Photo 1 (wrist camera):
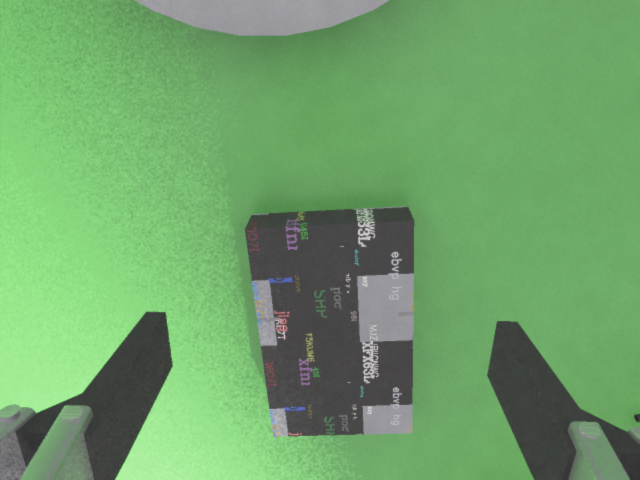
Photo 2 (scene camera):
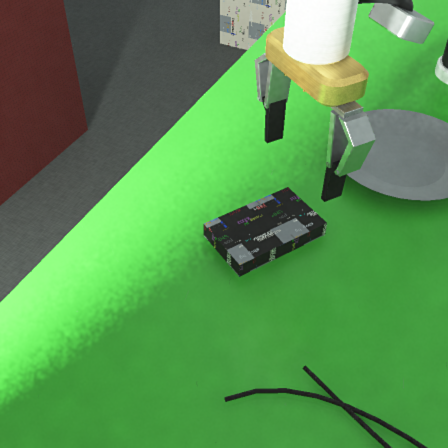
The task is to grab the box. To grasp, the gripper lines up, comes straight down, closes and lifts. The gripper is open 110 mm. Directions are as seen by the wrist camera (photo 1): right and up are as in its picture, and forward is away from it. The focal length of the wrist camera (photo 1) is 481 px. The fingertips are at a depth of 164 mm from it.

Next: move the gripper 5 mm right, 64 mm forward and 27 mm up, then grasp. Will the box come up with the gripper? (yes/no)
yes

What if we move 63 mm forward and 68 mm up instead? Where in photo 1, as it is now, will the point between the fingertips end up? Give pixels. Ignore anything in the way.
[326, 171]

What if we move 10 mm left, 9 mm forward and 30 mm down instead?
[301, 421]

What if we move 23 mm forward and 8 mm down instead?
[328, 351]

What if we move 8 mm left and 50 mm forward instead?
[309, 320]
